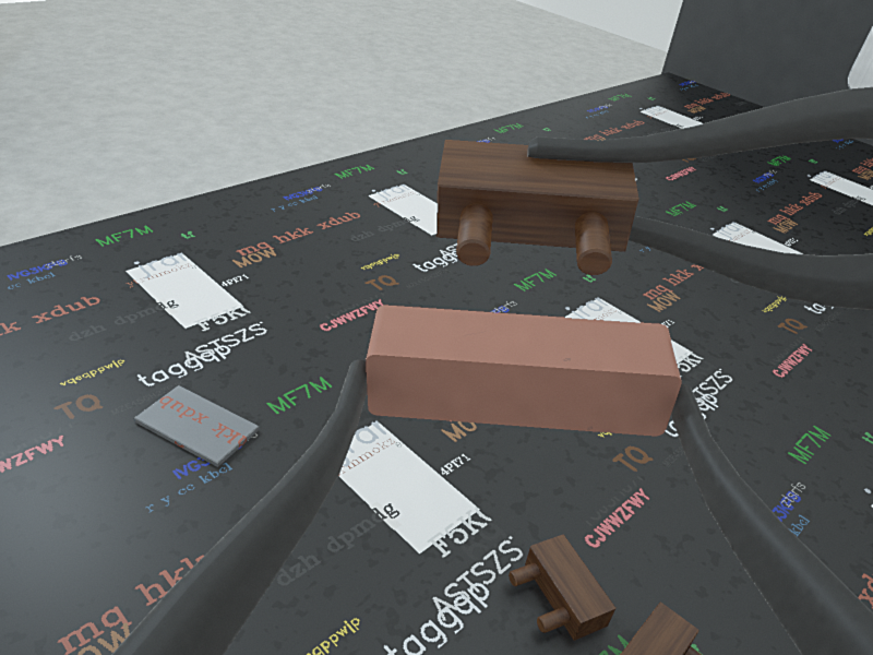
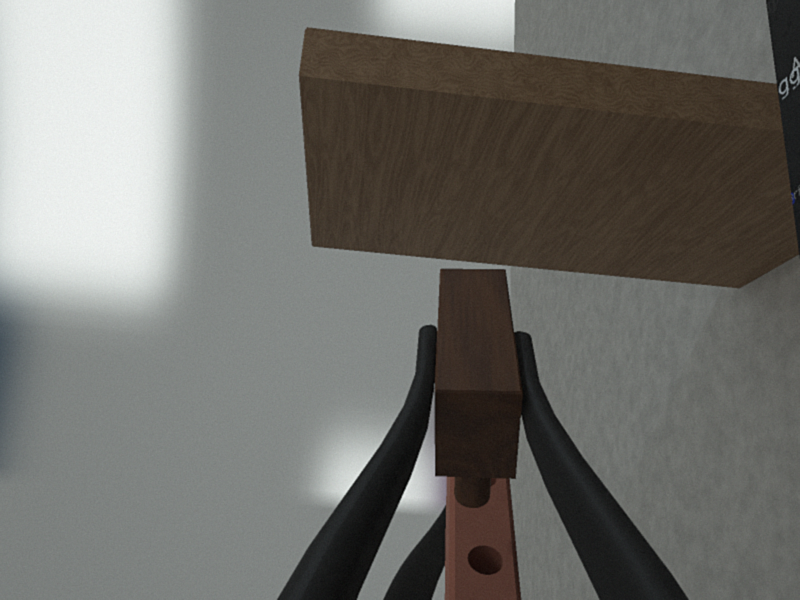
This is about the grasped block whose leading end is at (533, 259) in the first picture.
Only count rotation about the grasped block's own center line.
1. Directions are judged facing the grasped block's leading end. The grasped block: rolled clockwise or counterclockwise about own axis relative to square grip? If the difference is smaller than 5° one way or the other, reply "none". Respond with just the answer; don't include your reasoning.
none
